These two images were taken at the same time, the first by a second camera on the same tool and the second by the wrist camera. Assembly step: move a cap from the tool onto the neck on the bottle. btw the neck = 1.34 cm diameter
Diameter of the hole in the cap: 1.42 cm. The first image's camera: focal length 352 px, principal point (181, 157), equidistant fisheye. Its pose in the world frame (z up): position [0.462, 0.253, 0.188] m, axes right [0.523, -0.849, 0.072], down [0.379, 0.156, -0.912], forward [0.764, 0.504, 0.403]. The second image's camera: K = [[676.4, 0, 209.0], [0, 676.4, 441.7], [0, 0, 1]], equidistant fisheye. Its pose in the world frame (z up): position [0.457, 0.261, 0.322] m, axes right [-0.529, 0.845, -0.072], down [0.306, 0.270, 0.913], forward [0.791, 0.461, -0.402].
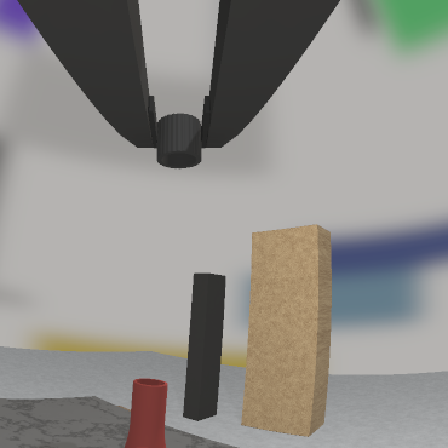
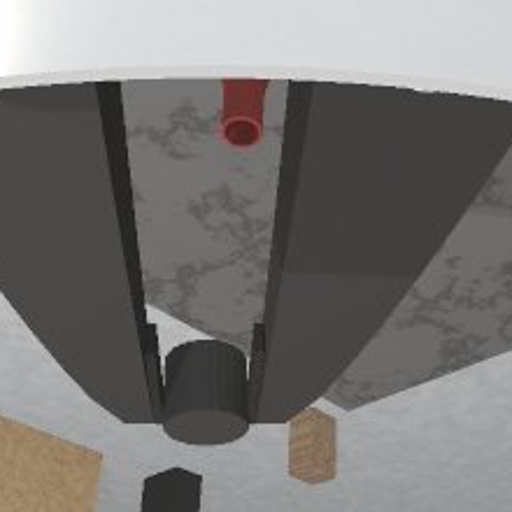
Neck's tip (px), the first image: (150, 382)
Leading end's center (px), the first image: (179, 160)
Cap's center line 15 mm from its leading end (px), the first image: (179, 127)
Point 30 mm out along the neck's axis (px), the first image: (156, 308)
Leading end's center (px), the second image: (205, 361)
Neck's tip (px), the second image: (241, 132)
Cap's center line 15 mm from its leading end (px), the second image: (205, 421)
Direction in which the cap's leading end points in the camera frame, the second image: [-0.01, -0.92, 0.40]
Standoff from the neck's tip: 89.5 mm
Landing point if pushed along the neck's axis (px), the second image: (227, 112)
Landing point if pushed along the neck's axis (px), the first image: (160, 387)
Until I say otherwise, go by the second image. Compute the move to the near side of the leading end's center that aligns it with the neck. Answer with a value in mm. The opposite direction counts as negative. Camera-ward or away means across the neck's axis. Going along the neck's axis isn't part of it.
-8.2
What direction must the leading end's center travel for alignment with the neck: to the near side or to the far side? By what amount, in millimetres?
Far side, 8.2 mm
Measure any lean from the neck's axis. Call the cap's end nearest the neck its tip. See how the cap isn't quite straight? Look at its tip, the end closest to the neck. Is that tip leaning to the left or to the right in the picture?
Left
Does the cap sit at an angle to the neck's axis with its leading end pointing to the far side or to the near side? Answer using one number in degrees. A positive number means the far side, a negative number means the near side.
0
